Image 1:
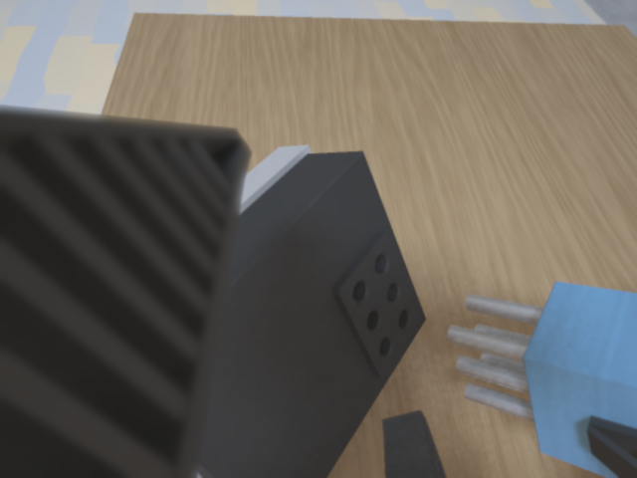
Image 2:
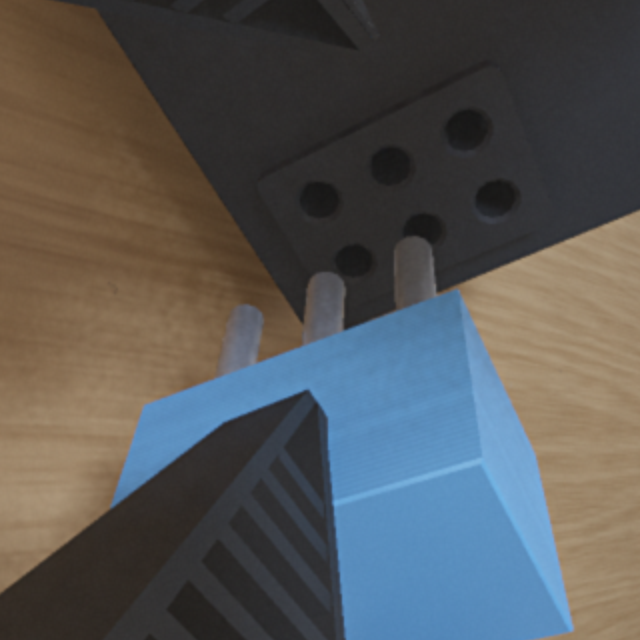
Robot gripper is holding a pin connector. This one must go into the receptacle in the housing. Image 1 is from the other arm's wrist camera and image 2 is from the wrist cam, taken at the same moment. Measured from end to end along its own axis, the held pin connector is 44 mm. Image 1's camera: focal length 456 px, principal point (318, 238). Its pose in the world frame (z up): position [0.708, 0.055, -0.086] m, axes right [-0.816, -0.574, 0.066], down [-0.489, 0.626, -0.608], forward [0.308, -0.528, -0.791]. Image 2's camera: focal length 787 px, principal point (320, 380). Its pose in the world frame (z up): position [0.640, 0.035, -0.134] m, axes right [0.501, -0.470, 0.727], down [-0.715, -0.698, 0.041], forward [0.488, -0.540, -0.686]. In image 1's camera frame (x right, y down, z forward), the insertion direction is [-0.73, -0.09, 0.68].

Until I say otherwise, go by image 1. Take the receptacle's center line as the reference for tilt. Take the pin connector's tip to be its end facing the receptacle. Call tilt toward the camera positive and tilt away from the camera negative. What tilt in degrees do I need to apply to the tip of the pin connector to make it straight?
-2°

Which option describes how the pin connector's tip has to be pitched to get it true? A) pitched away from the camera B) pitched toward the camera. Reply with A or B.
A

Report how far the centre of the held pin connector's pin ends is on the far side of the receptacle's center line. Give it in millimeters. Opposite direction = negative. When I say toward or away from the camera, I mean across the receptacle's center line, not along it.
+8.8

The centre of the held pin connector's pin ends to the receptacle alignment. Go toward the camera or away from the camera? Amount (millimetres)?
toward, 8.8 mm

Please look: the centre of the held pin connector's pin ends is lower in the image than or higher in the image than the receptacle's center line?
lower

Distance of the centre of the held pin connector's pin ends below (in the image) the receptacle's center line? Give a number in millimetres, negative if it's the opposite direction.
+5.5

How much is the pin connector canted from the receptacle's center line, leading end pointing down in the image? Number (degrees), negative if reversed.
0
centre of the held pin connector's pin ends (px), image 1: (468, 347)
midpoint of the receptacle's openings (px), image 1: (384, 306)
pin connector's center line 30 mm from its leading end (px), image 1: (589, 379)
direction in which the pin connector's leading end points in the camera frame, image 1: [-0.75, -0.10, 0.66]
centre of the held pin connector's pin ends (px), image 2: (346, 321)
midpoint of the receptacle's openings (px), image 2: (406, 201)
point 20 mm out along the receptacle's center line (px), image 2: (414, 270)
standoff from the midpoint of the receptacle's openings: 24.3 mm
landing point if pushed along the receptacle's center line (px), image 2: (348, 233)
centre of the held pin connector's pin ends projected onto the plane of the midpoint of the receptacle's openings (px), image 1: (395, 327)

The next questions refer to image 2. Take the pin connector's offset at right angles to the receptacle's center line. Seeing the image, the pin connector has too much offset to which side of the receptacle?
The left
